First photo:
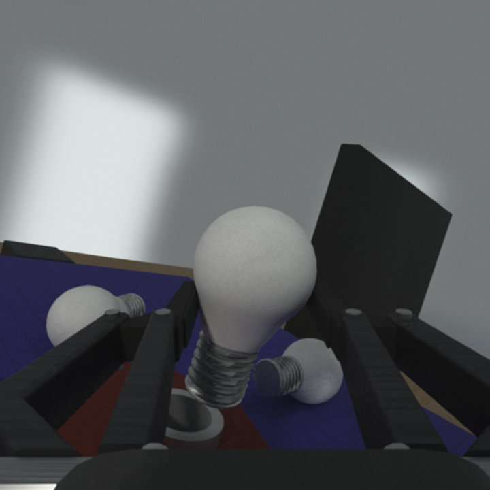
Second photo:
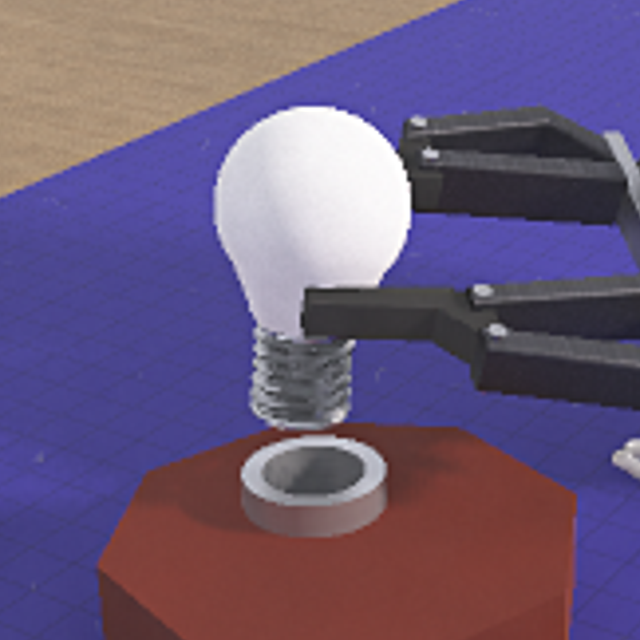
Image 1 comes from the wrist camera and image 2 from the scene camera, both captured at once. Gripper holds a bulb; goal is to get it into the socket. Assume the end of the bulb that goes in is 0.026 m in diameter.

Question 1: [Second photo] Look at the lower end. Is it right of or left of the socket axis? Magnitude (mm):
2.9 mm left
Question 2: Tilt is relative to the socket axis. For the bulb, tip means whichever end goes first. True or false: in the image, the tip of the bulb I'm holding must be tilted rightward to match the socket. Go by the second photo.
True
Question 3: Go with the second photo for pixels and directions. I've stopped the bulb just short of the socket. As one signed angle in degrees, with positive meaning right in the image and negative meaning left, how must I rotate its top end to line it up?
-5.9°
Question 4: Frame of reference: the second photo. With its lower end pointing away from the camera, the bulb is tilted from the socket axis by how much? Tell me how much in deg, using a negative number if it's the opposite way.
-2.1
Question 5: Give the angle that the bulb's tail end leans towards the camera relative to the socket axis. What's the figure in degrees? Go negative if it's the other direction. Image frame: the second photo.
-2.1
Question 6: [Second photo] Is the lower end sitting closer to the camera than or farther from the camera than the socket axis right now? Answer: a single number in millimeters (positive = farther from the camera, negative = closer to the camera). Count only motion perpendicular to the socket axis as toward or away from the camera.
+10.0
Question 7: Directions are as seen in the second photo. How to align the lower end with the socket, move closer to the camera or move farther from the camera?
Closer
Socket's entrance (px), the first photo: (181, 411)
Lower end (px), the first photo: (213, 390)
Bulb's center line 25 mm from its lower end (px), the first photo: (231, 336)
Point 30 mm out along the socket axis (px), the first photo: (201, 344)
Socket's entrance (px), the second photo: (313, 470)
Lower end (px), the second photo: (299, 411)
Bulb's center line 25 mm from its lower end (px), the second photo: (305, 321)
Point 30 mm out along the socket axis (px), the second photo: (309, 365)
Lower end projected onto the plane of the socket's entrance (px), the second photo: (301, 452)
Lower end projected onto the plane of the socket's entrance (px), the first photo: (205, 416)
